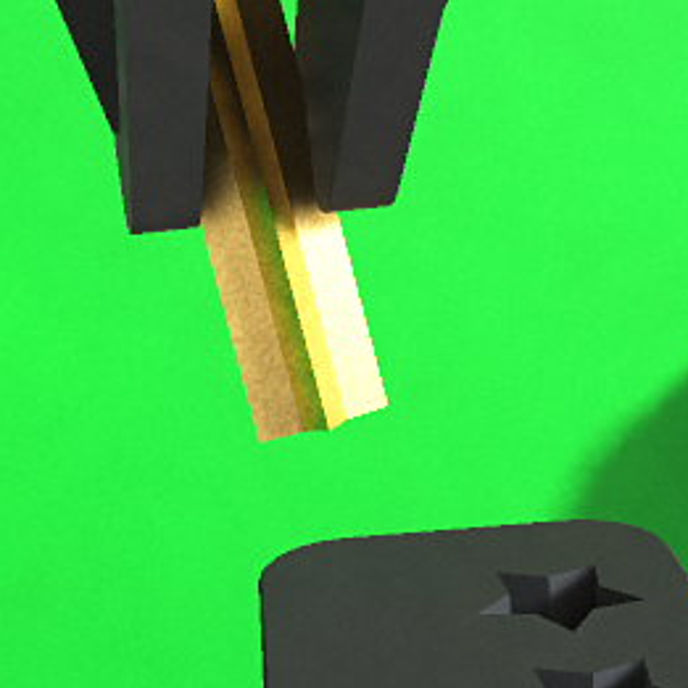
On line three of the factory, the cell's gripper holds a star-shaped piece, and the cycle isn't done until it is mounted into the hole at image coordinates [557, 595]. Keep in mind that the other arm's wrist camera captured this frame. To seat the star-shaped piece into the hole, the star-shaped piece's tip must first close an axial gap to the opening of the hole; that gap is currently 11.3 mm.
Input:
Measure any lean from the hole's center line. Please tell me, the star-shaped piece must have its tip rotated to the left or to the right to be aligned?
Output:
To the left.
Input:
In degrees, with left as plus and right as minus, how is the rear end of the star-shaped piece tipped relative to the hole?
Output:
+12°
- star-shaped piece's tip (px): (321, 421)
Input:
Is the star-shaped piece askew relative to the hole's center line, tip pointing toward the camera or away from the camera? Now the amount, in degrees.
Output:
toward, 7 deg
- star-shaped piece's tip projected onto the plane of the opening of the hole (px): (330, 580)
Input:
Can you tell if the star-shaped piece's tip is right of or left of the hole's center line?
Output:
left
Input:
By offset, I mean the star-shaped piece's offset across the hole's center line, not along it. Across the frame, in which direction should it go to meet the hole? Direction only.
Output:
right
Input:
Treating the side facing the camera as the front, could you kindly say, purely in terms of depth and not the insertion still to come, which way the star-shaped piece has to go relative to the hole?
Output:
Toward the front
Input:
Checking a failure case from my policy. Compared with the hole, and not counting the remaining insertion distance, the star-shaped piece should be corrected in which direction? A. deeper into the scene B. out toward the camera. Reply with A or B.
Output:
B
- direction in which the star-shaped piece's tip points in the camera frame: [0.25, 0.97, 0.05]
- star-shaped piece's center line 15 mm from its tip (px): (263, 203)
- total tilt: 14 deg
